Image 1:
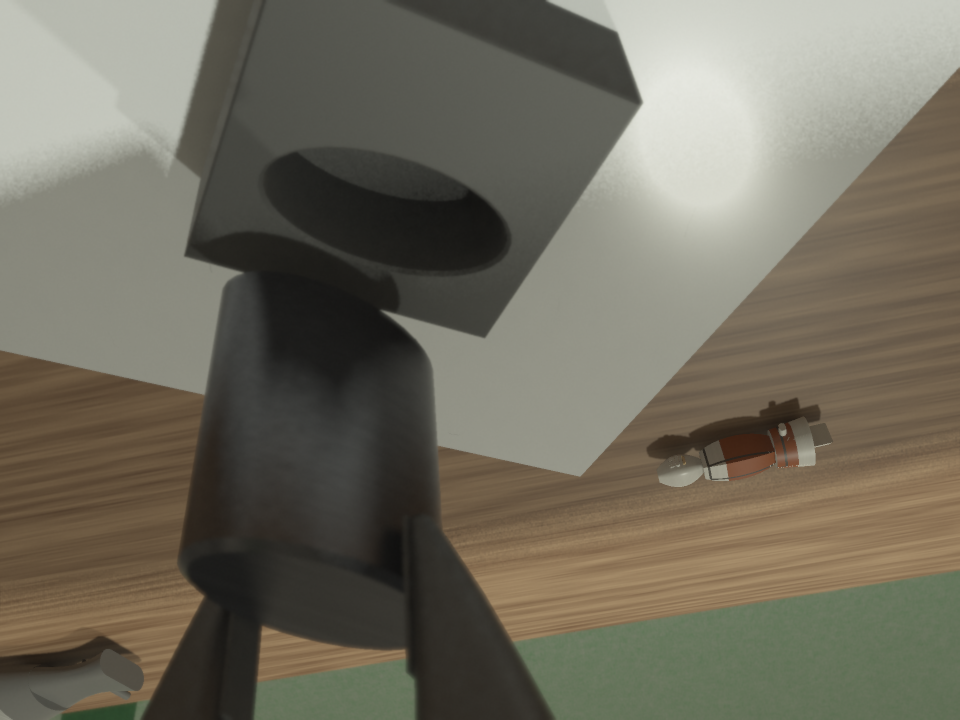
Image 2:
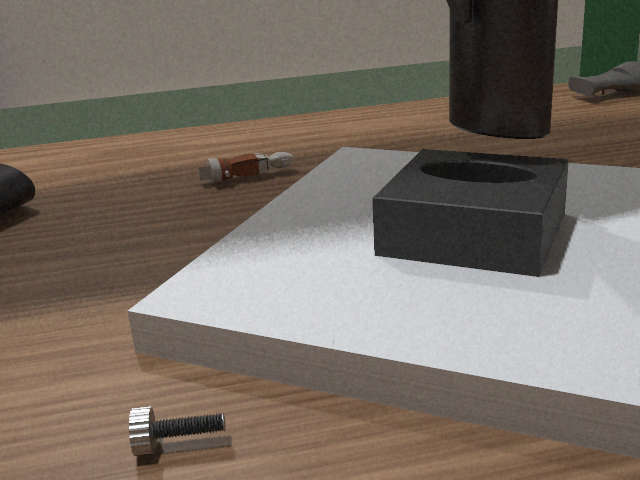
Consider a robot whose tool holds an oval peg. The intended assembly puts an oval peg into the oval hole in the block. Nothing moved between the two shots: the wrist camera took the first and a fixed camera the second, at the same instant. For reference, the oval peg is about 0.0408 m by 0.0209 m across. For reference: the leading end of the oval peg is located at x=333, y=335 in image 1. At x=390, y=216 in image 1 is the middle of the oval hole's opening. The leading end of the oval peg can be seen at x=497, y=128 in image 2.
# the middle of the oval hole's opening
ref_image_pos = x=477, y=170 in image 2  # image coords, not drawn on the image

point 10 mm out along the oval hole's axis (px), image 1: x=390, y=257
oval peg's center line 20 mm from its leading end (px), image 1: x=329, y=430
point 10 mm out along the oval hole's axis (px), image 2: x=478, y=143
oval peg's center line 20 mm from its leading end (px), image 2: x=499, y=74
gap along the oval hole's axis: 10 mm
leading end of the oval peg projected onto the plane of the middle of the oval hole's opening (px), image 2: x=496, y=154
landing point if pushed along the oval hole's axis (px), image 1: x=335, y=294
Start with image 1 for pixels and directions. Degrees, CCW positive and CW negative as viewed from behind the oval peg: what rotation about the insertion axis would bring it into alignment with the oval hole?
20°
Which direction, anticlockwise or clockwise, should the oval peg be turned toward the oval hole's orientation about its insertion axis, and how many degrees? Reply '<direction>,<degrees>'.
anticlockwise,20
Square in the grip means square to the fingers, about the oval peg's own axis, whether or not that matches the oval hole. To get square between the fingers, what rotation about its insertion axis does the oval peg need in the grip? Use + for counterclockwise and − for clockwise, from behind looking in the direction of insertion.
-25°
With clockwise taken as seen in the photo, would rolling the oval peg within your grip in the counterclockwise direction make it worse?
Yes
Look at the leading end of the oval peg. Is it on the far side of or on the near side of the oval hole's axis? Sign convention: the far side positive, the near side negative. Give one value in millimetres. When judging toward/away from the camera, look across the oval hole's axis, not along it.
18
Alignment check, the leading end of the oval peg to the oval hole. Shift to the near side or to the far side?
near side
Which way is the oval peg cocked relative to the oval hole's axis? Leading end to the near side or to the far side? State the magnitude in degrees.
0 degrees
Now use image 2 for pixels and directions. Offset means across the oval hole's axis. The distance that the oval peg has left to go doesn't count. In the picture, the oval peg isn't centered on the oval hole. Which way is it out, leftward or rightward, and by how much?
Rightward, 7 mm
